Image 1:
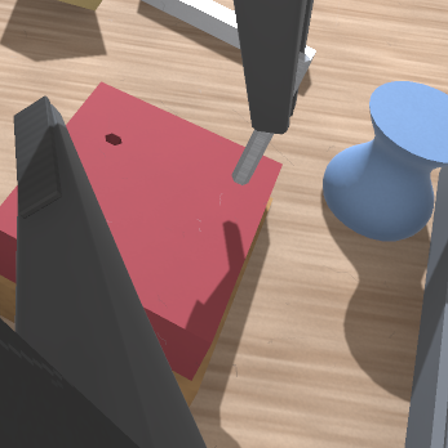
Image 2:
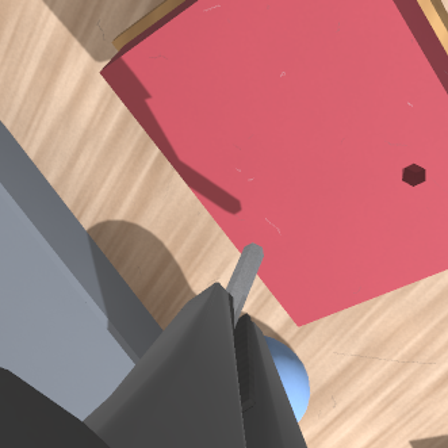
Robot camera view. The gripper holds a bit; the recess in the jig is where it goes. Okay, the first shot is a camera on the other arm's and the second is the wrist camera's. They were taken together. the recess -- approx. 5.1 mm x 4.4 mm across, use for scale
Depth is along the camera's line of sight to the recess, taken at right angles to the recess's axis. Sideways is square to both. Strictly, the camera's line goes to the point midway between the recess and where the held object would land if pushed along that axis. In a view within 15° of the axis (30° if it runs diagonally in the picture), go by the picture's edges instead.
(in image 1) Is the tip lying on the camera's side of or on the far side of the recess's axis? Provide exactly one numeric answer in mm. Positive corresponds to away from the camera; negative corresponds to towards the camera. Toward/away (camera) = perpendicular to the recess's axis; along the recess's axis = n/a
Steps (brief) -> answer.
Image 1: tip at (239, 179), recess at (113, 139)
Image 2: tip at (254, 250), recess at (413, 175)
Let g be the gap along the axis, d the offset away from image 1's camera, and s the offset to the right in image 1
s ≈ 33.2 mm
In image 1 it looks 1.0 mm out along the axis: 0.79 g + 0.61 d - 0.05 s = 1.0
In image 2 it looks -28.5 mm across the axis (right is positive): 0.69 d - 0.73 s = -28.5
Solving: g = 8.1 mm, d = -6.2 mm
Answer: -6.2

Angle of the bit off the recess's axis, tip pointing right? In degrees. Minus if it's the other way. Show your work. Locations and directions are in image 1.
Tip at (239, 179)
30 mm back along its center line: (287, 86)
If it were straight, that would be at (284, 86)
The difference has a component of 2.7 px right
At about 4.59 px/mm, that's 2.7 / 4.59 = 0.6 mm
Its tail end leans asin(0.6 / 30) = 1° that way, so its tip points left
Answer: -1
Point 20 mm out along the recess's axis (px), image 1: (133, 81)
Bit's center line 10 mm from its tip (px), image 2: (241, 280)
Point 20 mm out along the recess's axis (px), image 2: (402, 232)
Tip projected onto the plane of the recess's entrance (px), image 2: (264, 228)
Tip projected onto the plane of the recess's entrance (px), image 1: (228, 203)
